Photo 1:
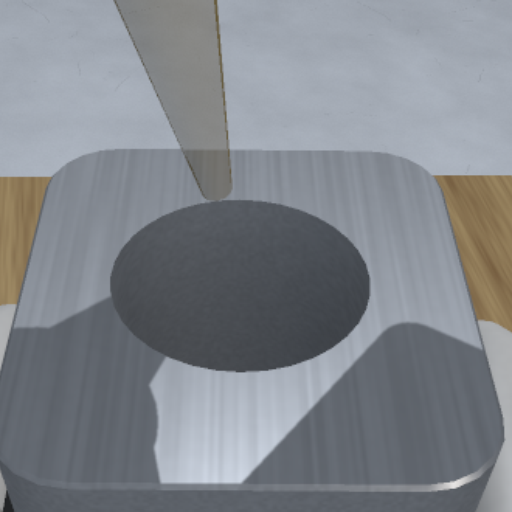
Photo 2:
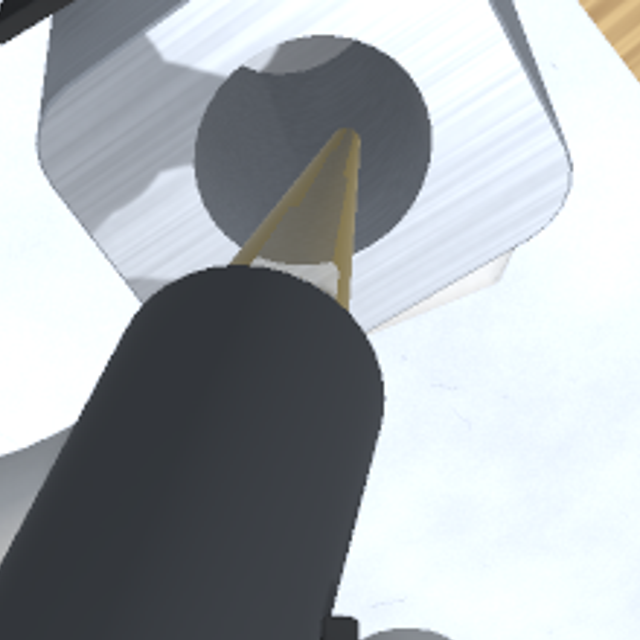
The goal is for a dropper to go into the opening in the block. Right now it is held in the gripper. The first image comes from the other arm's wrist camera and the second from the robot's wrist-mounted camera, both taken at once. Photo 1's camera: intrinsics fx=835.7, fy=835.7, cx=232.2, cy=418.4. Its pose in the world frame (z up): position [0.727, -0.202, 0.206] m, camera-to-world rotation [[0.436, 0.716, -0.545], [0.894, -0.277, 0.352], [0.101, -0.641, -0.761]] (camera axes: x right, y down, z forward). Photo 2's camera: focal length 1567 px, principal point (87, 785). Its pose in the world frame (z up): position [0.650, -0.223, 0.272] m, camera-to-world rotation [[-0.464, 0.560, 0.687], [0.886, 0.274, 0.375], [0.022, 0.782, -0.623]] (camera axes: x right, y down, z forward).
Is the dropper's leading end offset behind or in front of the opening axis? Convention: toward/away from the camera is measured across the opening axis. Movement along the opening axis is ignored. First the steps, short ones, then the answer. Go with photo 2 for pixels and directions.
Photo 2: tip at (345, 142), opening at (312, 156)
Photo 1: tip at (216, 189), opening at (240, 277)
Let g be the gap along the axis, d the offset away from photo 2's camera, and s the offset to the right in photo 2
s ≈ 2.3 mm
In photo 2 it looks -0.4 mm out along the axis: 0.44 g + 0.9 d - 0.02 s = -0.4
In photo 1 it looks 5.3 mm out along the axis: 0.76 g - 0.23 d + 0.61 s = 5.3
Solving: g = 4.4 mm, d = -2.5 mm
Final answer: in front
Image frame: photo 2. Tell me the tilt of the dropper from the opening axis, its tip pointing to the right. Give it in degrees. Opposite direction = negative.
12
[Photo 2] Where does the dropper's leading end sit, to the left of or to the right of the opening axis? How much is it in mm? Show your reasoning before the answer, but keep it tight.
Tip at (345, 142), opening at (312, 156)
Gap along the axis ≈ 4.3 mm
Pushed straight in, it lands at (340, 113)
Its miss has a component of 34.8 px to the right
Scale that way ≈ 15.06 px/mm
Offset = 34.8 / 15.06 = 2.3 mm
Final answer: 2.3 mm right
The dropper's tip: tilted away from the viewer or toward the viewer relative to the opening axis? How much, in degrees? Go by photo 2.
7° away
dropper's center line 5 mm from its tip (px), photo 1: (199, 123)
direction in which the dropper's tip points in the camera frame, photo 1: [0.18, 0.51, 0.84]
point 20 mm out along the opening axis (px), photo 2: (332, 310)
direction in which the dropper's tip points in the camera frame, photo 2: [0.26, -0.67, 0.70]
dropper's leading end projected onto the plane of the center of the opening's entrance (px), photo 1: (217, 246)
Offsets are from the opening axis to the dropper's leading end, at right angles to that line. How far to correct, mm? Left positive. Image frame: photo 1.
-1.5 mm
